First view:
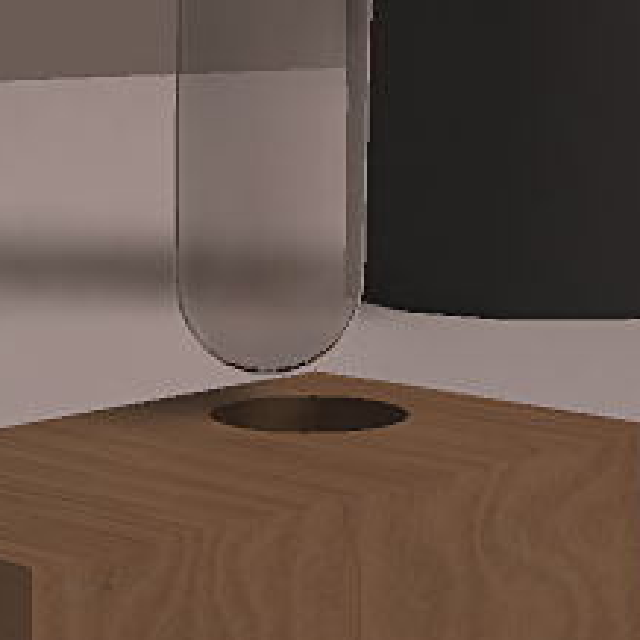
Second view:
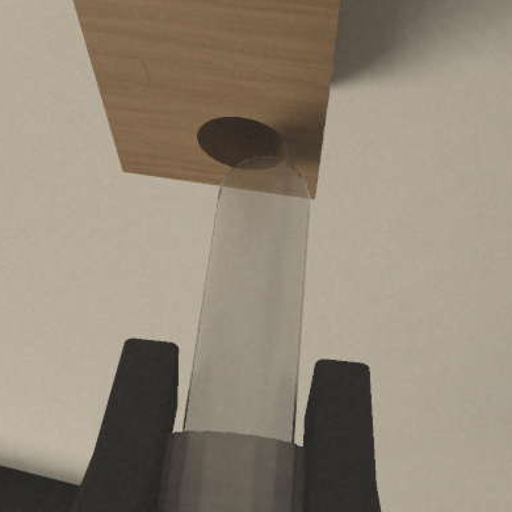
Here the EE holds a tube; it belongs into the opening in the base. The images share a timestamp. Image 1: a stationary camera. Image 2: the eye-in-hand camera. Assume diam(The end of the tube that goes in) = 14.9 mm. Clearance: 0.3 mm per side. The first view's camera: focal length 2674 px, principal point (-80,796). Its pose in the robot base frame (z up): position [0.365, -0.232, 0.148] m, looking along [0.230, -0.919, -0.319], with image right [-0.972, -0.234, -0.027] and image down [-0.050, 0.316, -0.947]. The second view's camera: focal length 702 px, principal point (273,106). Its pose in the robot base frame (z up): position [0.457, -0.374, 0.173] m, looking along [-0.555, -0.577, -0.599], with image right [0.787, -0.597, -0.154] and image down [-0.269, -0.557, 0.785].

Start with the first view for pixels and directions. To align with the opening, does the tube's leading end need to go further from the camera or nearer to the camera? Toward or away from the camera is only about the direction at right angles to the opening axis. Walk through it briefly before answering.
The first view: leading end at (267,372), opening at (308,413)
The second view: leading end at (267,162), opening at (242,144)
Let g be the gap along the axis, d the offset away from the first view's camera, and s the offset to the right in the first view
s ≈ -3.3 mm
In the first view it looks 3.3 mm out along the axis: 0.98 g + 0.18 d = 3.3
In the second view it looks 4.8 mm across the axis (right is positive): 0.79 d - 0.61 s = 4.8
Solving: g = 2.7 mm, d = 3.5 mm
So: nearer
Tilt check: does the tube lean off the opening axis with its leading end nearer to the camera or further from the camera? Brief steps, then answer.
If it were straight, the tube would be seen about 80° from end-on
It's seen about 86° from end-on
Its tail end leans 86 - 80 = 6° further from the camera, so its leading end points nearer to the camera
So: nearer
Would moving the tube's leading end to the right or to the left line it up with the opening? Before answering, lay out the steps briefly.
Leading end at (267,372), opening at (308,413)
Gap along the axis ≈ 2.7 mm
Pushed straight in, it lands at (266,405)
Its miss has a component of 42.2 px to the left
Scale that way ≈ 12.73 px/mm
Offset = 42.2 / 12.73 = 3.3 mm
So: right
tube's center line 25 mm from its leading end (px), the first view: (272,45)
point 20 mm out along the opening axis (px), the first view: (314,152)
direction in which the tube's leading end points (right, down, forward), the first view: [0.01, 0.97, 0.23]
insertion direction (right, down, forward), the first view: [0.03, 0.95, 0.32]
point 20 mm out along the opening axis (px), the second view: (218,253)
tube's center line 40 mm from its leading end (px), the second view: (239,424)
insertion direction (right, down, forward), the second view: [0.15, -0.79, 0.60]
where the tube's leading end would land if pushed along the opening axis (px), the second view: (270,149)
